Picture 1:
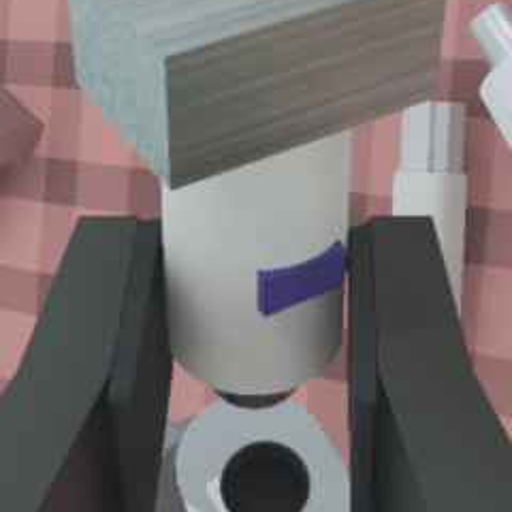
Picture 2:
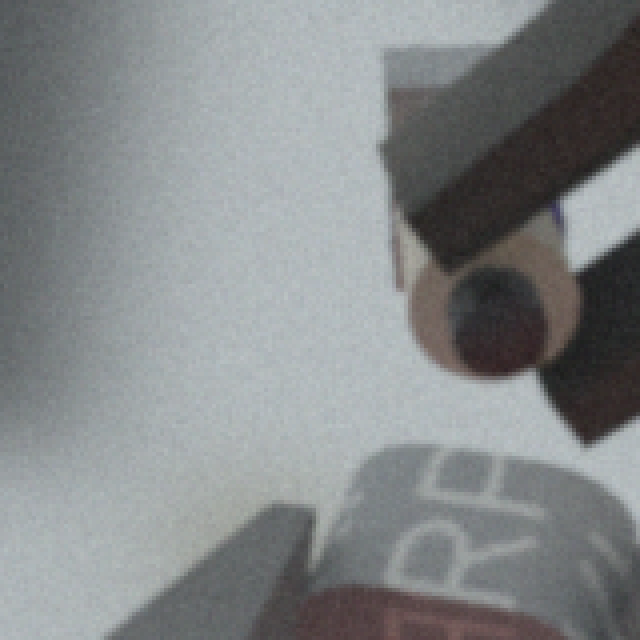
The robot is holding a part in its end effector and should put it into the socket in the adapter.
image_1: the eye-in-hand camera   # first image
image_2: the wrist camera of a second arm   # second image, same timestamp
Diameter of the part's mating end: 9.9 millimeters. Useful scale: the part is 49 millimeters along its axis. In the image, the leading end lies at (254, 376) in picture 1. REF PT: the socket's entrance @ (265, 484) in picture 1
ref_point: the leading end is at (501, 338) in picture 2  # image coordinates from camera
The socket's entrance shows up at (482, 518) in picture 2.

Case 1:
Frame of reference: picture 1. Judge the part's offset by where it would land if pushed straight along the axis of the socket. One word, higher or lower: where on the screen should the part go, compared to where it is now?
lower
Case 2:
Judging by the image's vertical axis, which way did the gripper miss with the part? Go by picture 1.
Up
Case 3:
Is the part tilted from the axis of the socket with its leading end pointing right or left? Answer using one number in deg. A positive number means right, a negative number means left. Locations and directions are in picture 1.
-1
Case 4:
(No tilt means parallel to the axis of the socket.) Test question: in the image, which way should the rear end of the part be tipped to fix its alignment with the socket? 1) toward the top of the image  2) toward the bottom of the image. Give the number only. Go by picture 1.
2
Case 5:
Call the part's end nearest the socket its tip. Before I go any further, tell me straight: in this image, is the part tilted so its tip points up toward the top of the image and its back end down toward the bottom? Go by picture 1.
No
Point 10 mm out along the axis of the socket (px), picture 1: (263, 463)
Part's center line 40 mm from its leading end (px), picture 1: (256, 51)
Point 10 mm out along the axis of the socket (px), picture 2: (510, 438)
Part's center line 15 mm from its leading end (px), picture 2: (486, 270)
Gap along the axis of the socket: 25 mm
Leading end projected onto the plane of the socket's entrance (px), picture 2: (430, 525)
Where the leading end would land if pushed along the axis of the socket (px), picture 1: (260, 440)
